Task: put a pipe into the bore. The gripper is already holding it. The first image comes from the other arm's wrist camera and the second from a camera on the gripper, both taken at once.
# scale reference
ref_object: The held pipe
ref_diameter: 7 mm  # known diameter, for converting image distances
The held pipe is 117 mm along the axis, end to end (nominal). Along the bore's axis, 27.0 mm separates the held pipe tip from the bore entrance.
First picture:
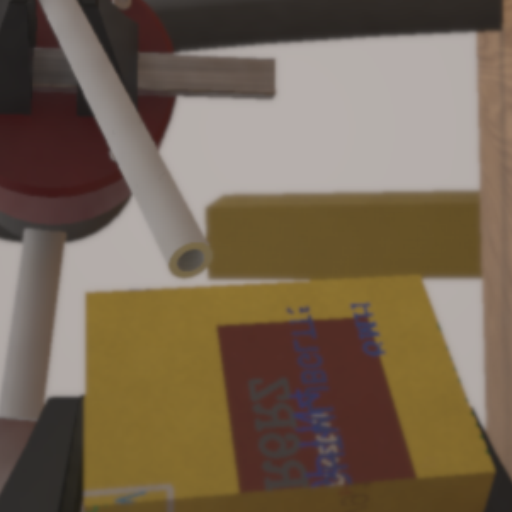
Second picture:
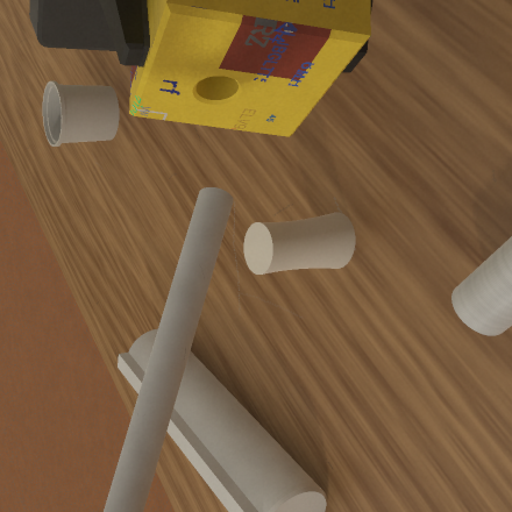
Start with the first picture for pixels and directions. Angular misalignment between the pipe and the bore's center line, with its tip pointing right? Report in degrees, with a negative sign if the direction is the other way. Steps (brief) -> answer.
Tip at (190, 260)
50 mm back along its center line: (102, 88)
If it were straight, that would be at (169, 81)
The difference has a component of 66.8 px left
At about 5.39 px/mm, that's 66.8 / 5.39 = 12.4 mm
Its rear end leans asin(12.4 / 50) = 14° that way, so its tip points right
So: 14
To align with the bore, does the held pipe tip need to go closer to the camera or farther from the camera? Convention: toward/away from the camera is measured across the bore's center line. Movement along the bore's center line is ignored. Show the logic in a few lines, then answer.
The first picture: tip at (190, 260), bore at (222, 365)
The second picture: tip at (216, 197), bore at (217, 90)
Let g be the gap along the axis, d the offset away from the first picture's camera, and s the offset to the right in the first picture
s ≈ -2.4 mm
In the first picture it looks 15.8 mm out along the axis: 0.74 g - 0.67 d - 0.01 s = 15.8
In the second picture it looks 0.4 mm across the axis (right is positive): 0.4 d + 0.92 s = 0.4
Solving: g = 27.2 mm, d = 6.5 mm
So: Closer
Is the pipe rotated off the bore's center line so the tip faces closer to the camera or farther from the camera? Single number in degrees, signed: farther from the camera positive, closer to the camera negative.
2
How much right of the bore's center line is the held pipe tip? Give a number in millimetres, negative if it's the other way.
-2.4
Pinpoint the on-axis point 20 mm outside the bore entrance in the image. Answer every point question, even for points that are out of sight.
(207, 257)
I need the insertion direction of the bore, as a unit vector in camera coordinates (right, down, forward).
[0.15, 0.57, -0.81]
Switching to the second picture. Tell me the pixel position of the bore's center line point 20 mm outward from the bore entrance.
(214, 180)
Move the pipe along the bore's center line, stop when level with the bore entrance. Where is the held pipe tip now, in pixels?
(219, 70)
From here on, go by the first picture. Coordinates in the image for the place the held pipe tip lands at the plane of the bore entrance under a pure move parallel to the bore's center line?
(207, 403)
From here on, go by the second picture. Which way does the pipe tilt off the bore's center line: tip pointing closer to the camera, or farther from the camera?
Farther
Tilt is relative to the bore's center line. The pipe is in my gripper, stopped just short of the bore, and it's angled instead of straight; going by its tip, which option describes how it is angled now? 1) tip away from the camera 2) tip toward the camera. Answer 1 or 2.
1
